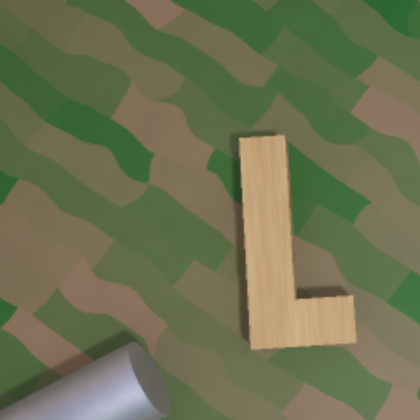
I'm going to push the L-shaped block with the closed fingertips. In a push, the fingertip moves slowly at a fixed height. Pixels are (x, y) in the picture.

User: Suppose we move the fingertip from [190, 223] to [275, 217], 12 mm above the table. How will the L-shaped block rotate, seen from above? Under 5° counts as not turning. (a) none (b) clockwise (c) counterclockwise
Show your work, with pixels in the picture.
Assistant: In the picture, it goes mostly right.
The center of mass is at [281, 259].
The push's line passes above the center of mass.
Pushing right, above the center of mass, turns it clockwise.
Answer: b
